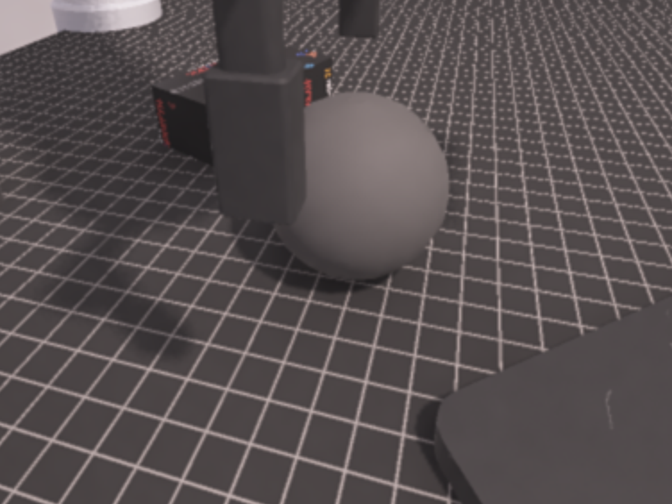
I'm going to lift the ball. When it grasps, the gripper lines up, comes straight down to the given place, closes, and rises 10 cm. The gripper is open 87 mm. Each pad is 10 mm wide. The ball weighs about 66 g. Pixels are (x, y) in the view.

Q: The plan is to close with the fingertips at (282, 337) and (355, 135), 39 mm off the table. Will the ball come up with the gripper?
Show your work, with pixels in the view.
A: Way in: a finger hits the ball at (359, 94).
Answer: No.
